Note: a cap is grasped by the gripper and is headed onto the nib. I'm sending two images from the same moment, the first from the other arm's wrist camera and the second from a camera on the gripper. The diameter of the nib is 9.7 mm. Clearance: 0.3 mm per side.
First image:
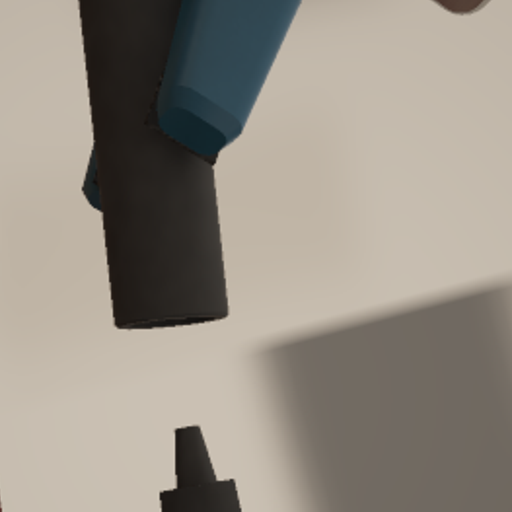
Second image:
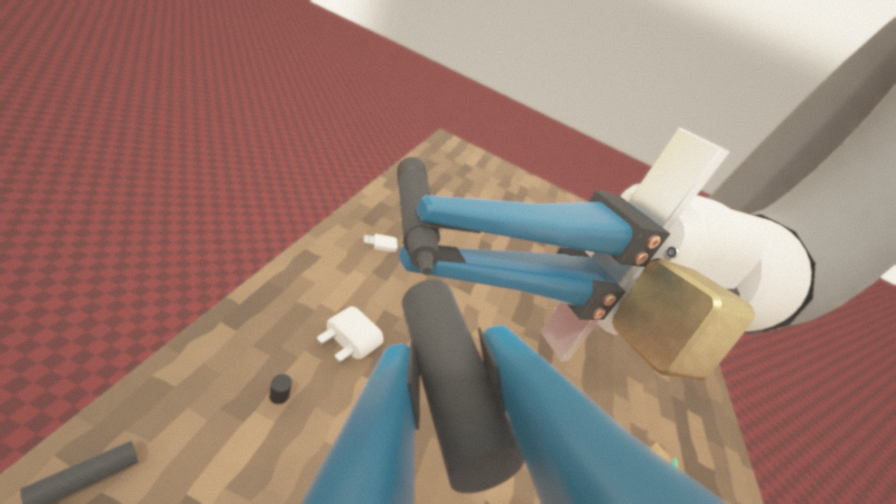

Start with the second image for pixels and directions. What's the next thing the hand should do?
Swing the cap's back end 8° to the left, pivoting on its leading end. Shift the cap 1.1 mm to the right and 0.9 mm further from the camera. Then push it straight on.
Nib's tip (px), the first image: (187, 427)
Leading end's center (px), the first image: (172, 322)
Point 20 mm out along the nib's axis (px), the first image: (158, 260)
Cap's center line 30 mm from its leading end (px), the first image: (144, 69)
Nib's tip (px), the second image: (427, 271)
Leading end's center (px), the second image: (427, 299)
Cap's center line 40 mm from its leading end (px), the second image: (477, 442)
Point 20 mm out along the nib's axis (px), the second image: (434, 321)
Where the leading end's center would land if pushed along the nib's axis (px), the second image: (422, 269)
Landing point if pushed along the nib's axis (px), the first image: (190, 427)
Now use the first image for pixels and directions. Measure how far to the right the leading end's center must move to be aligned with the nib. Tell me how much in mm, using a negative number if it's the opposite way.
-0.3
